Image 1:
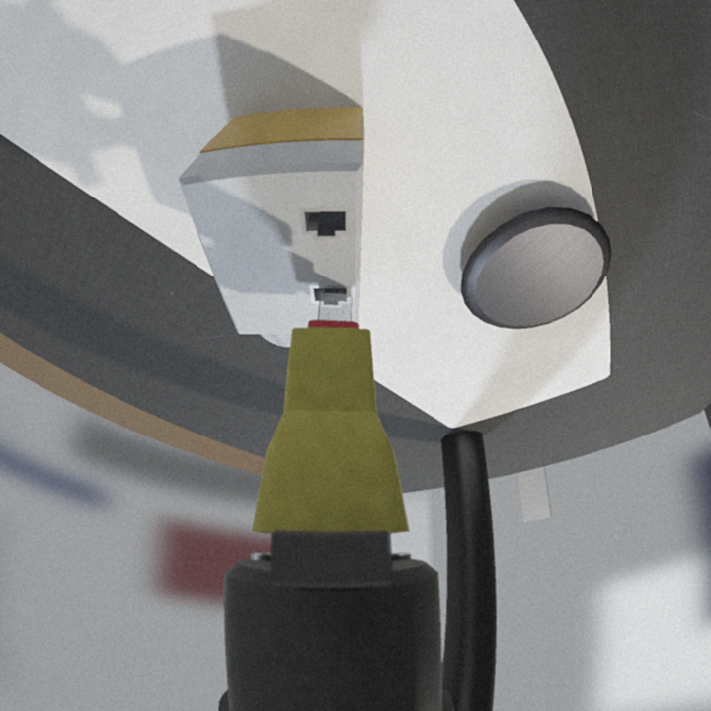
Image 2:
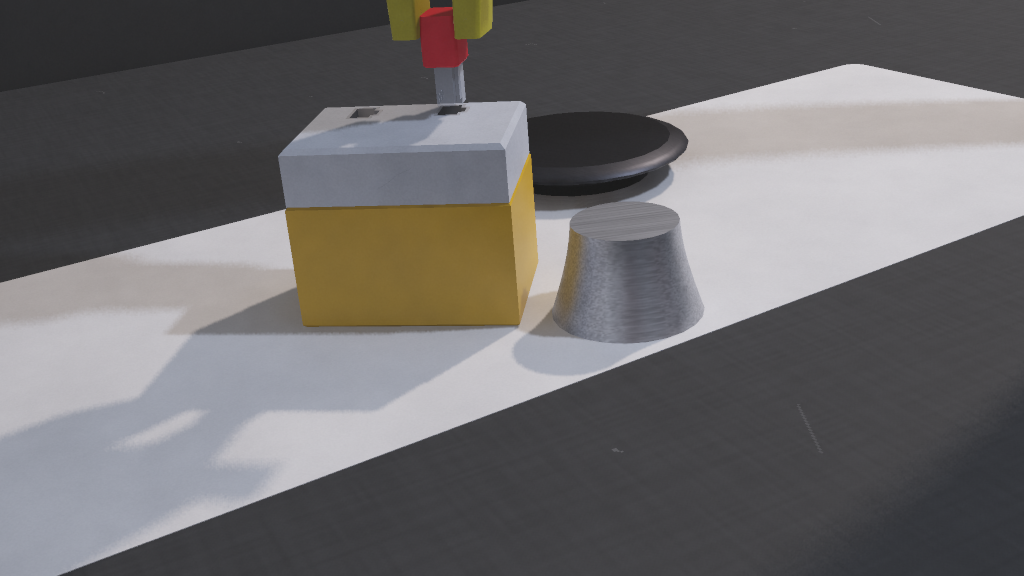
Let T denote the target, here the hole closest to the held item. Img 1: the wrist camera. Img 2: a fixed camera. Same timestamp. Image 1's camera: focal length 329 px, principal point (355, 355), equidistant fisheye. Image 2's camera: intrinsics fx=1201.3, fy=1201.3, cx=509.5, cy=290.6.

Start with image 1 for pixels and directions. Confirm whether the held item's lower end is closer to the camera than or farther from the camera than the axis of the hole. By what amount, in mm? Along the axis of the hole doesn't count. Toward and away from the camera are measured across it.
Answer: Closer, 0.4 mm
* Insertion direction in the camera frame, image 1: [0.01, -0.84, 0.54]
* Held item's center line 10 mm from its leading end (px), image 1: (334, 320)
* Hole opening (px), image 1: (330, 294)
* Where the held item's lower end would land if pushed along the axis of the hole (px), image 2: (450, 108)
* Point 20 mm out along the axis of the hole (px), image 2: (444, 56)
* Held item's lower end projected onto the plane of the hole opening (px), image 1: (336, 294)
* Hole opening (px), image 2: (449, 110)
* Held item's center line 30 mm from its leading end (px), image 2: (442, 21)
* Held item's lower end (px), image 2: (450, 102)
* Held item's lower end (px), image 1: (335, 299)
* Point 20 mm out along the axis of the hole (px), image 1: (326, 337)
